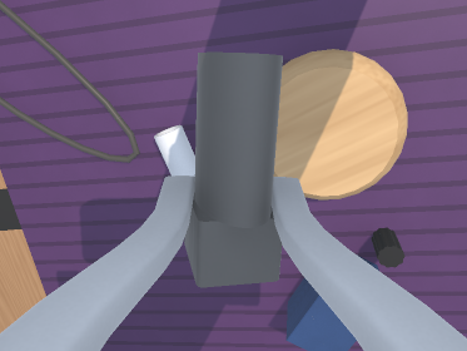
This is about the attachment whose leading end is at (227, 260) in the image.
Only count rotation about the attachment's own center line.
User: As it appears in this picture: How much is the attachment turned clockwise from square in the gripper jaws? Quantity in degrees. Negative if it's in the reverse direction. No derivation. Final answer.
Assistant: -13.0
